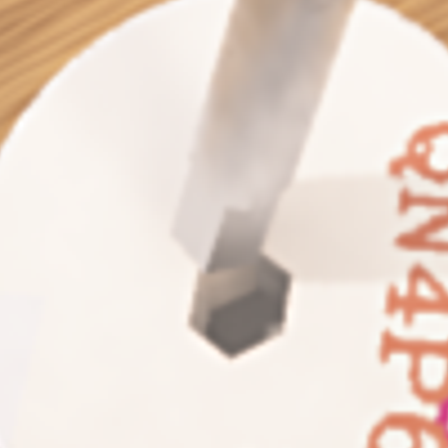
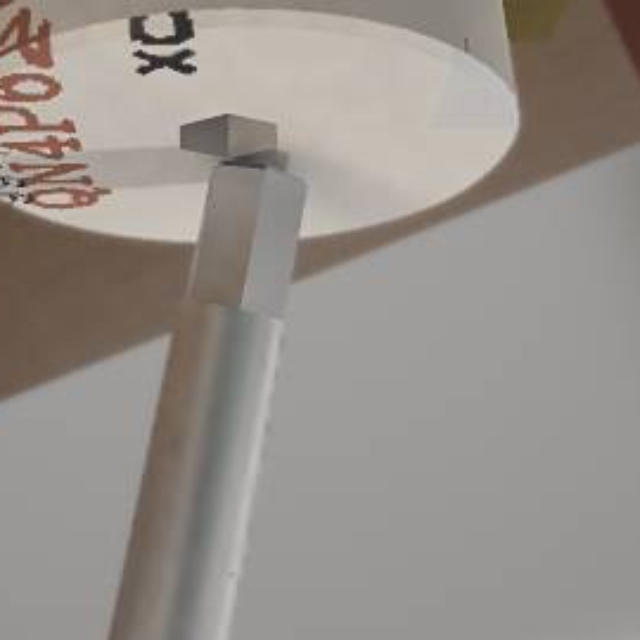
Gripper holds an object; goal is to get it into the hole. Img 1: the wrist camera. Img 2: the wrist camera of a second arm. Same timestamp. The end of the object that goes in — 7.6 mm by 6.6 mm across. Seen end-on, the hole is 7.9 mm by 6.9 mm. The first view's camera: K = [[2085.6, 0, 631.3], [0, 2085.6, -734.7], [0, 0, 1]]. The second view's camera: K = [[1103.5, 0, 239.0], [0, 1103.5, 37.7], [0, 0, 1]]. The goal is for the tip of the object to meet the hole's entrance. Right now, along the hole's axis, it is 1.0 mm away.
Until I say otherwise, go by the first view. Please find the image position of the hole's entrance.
(240, 300)

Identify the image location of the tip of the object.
(221, 227)

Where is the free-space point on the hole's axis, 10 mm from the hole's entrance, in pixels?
(229, 249)

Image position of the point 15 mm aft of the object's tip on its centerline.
(256, 118)

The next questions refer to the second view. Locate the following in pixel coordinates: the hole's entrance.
(228, 137)

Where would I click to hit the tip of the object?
(259, 173)

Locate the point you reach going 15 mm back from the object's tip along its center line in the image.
(218, 388)

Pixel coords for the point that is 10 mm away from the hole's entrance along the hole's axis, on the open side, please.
(230, 280)

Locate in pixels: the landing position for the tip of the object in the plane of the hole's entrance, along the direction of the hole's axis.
(259, 161)

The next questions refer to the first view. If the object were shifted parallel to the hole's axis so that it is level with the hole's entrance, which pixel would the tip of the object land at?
(222, 232)

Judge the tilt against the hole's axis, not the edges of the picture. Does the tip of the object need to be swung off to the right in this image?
Yes.

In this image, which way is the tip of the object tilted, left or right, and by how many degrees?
Left, 15 degrees

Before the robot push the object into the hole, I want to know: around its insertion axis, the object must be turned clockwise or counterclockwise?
Counterclockwise

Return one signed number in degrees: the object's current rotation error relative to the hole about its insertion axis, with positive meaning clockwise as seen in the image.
9

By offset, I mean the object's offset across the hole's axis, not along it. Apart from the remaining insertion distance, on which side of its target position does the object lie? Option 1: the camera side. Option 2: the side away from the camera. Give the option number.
2

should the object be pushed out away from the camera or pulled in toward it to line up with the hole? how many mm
pulled in toward the camera, 5.0 mm

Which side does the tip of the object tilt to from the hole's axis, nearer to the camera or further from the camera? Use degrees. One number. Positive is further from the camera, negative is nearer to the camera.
-3

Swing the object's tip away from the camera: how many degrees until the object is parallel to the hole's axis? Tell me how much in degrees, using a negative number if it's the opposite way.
+3
